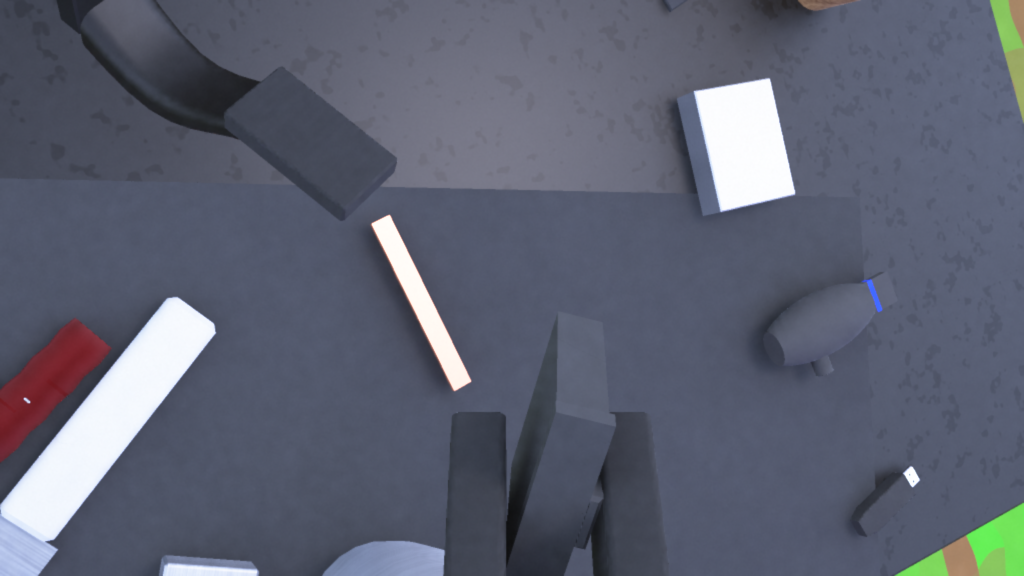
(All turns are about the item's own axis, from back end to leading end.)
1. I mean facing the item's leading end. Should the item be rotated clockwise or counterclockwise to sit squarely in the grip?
clockwise
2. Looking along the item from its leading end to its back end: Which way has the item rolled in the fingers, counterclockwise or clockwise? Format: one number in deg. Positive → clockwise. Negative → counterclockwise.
-14
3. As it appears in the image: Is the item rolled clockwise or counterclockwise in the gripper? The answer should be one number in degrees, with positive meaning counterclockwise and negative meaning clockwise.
-14
